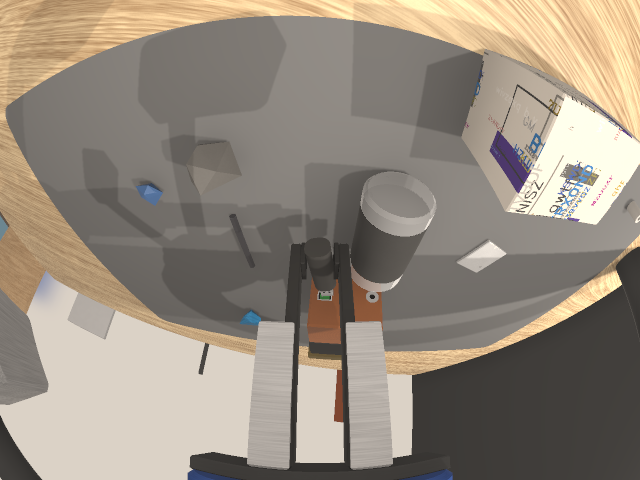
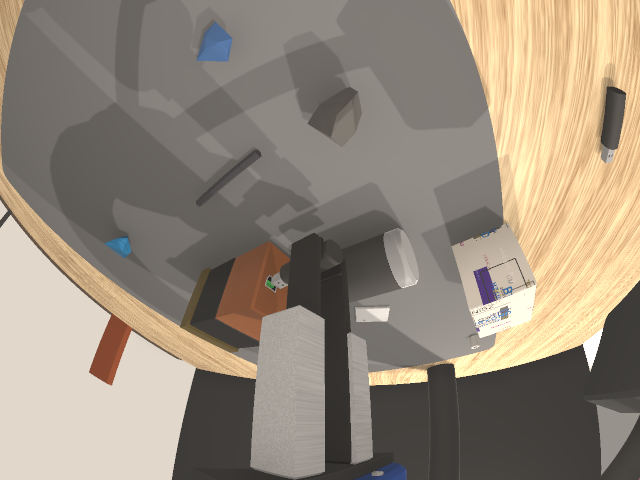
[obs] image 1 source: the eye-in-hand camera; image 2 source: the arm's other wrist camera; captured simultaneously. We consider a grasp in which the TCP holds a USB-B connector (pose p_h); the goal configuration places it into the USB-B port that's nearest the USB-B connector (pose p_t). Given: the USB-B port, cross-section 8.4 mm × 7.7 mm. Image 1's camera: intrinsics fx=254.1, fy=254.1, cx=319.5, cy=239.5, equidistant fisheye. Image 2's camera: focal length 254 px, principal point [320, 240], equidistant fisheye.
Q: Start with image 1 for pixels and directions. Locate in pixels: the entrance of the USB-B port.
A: [324, 294]

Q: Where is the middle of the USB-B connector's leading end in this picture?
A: [327, 291]

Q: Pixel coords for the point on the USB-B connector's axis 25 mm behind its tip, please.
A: [323, 272]

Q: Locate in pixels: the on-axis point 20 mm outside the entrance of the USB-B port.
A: [325, 280]

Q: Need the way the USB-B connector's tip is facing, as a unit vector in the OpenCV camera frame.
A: [0.13, 0.62, 0.77]

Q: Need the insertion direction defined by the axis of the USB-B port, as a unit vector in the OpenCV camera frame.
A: [0.00, 0.62, 0.79]

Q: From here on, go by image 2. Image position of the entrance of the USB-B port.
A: [271, 283]

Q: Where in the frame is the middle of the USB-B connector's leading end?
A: [276, 281]

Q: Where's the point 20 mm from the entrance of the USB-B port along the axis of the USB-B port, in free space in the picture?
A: [294, 275]

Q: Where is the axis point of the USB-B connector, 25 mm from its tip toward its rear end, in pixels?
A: [302, 268]

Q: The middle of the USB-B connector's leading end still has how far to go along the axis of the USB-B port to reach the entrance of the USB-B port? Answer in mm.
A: 2.1 mm

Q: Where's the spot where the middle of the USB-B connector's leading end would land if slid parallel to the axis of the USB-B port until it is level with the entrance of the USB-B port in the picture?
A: [273, 282]

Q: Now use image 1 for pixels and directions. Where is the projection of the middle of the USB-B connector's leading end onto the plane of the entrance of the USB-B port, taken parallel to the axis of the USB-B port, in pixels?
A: [327, 292]

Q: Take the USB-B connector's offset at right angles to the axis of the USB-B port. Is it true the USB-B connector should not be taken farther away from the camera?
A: Yes

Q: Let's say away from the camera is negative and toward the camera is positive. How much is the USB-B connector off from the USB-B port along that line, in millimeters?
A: -1.4 mm

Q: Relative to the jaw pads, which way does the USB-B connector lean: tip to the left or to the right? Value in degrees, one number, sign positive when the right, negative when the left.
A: 7

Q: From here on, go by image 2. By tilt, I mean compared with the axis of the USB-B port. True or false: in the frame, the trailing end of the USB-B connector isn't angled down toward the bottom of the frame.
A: True

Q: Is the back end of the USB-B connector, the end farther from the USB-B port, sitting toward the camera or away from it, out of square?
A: Toward the camera

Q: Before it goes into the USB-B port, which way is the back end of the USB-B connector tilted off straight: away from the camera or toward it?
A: The back end is tilted 5° toward the camera.
